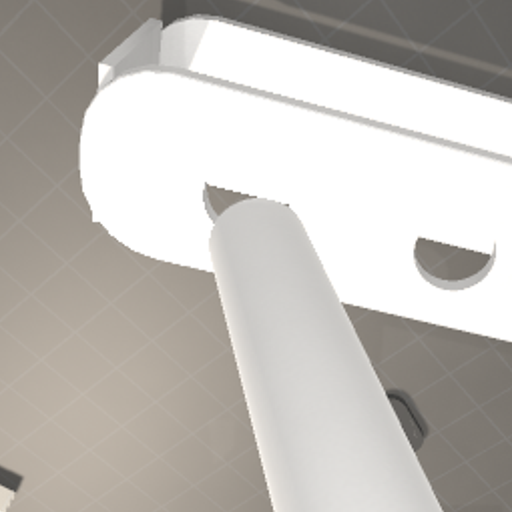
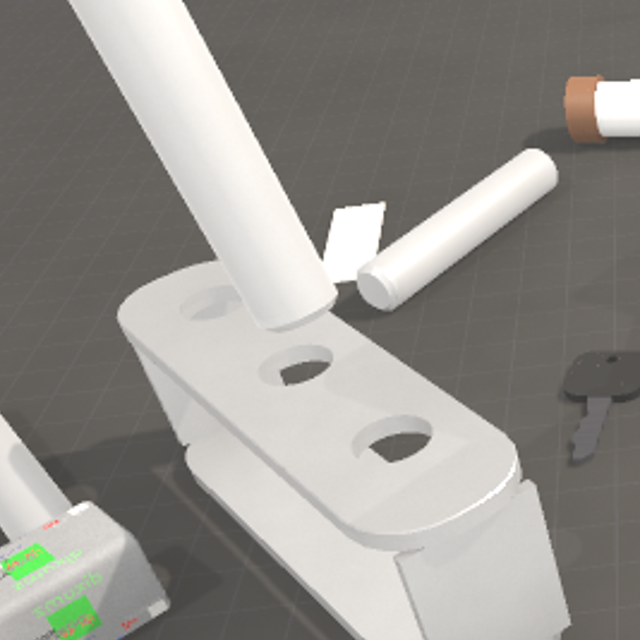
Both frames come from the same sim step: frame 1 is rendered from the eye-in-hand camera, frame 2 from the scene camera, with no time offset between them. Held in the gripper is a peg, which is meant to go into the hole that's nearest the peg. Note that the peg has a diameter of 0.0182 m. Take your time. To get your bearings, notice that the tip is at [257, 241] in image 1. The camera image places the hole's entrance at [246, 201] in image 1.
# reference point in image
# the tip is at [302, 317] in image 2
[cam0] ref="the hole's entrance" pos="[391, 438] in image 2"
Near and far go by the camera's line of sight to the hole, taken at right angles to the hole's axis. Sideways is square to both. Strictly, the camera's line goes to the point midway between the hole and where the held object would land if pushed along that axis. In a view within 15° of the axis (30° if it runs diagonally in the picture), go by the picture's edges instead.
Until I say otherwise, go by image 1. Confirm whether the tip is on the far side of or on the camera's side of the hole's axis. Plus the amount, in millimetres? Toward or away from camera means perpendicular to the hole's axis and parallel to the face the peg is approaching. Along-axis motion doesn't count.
Camera's side, 9 mm

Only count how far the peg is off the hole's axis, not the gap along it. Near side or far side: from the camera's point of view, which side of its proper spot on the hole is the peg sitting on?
Near side

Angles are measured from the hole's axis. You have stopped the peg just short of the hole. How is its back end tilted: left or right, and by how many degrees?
Right, 15°

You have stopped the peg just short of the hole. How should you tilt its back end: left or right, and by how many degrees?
Left, 15°

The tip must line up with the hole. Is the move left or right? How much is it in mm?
Left, 5 mm

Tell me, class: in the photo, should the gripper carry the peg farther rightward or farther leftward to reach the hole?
It should carry it farther leftward.
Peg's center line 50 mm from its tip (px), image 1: [310, 385]
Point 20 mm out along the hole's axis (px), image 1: [231, 239]
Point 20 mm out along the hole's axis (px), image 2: [367, 367]
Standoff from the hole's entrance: 34 mm
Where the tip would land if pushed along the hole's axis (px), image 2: [349, 443]
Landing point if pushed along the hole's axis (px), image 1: [278, 175]

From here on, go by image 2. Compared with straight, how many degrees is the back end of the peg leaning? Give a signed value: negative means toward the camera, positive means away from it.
+14°
